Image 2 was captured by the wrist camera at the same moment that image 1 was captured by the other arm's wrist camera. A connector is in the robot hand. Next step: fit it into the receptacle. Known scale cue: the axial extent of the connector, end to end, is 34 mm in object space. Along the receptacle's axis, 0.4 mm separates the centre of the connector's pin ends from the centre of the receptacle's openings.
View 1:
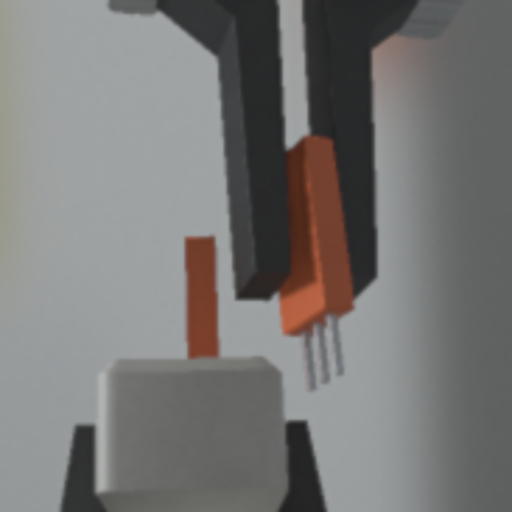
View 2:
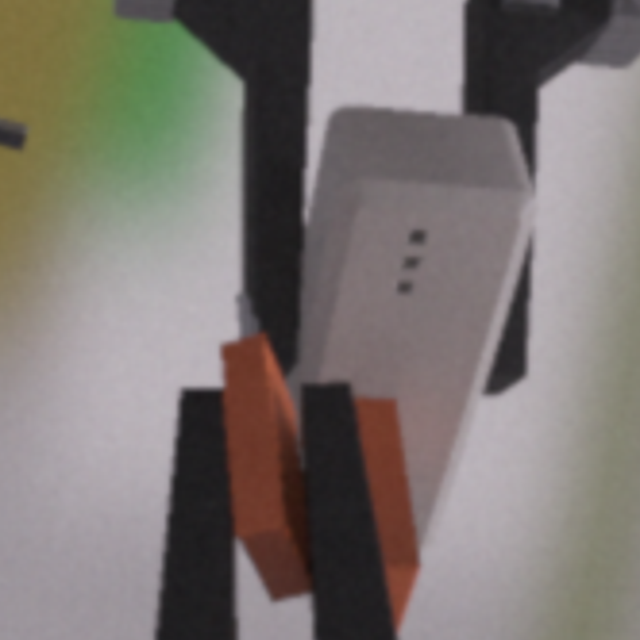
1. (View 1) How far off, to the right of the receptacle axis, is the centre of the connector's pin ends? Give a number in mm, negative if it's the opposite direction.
14.9
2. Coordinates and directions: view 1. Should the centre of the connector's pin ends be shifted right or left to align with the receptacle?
left
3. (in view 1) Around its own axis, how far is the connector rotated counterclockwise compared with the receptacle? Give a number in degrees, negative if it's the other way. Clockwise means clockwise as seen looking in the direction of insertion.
25
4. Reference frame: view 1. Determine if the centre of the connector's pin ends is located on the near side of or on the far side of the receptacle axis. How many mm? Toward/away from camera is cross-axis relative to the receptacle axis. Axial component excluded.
10.1 mm to the far side
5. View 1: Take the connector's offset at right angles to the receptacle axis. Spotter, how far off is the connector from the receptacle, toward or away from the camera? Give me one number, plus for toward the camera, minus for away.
-10.1 mm
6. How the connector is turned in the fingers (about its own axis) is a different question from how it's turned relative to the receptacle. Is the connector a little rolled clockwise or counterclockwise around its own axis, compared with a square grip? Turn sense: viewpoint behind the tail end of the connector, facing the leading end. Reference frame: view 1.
counterclockwise
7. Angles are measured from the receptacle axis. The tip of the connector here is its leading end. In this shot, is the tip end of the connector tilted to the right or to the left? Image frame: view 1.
It's tilted to the right.
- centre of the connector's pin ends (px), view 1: (325,382)
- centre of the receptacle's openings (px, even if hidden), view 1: (205,372)
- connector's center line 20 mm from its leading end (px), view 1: (308,243)
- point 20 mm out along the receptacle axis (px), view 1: (201,222)
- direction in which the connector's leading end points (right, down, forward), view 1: [0.07, 0.81, -0.58]
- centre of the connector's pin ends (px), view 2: (250,319)
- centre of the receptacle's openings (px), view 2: (410,263)
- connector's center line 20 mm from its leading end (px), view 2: (265,456)
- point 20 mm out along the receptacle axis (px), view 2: (433,392)
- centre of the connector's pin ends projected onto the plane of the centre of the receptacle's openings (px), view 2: (250,316)
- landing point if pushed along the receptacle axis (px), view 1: (325,385)
